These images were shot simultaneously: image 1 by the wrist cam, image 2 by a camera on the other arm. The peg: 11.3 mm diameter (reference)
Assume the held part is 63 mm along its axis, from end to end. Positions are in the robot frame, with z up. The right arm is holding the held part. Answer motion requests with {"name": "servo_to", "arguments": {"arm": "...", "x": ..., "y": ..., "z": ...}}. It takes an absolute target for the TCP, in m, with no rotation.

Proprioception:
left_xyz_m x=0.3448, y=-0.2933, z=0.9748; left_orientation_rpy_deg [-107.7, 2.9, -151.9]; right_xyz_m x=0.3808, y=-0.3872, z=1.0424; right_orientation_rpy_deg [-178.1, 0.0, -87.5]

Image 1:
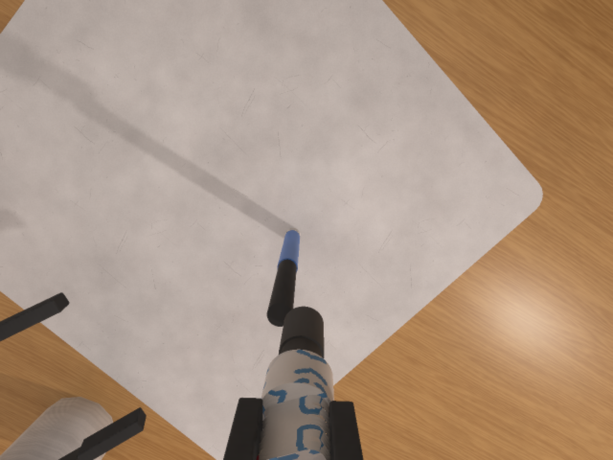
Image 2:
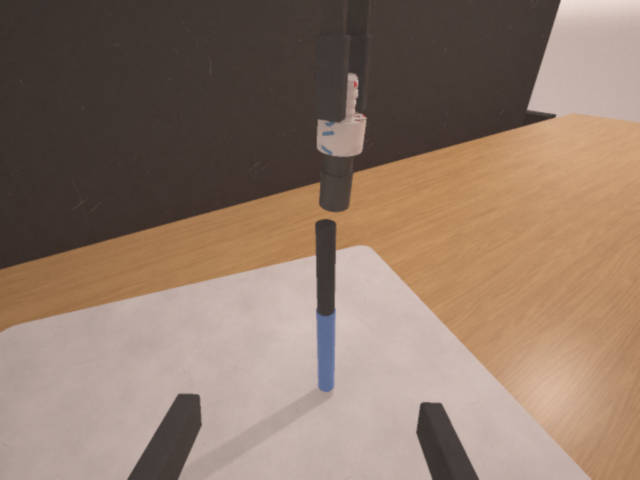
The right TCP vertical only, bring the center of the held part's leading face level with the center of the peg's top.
{"name": "servo_to", "arguments": {"arm": "right", "x": 0.3808, "y": -0.3872, "z": 1.0356}}
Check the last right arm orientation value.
[-178.1, 0.0, -87.5]
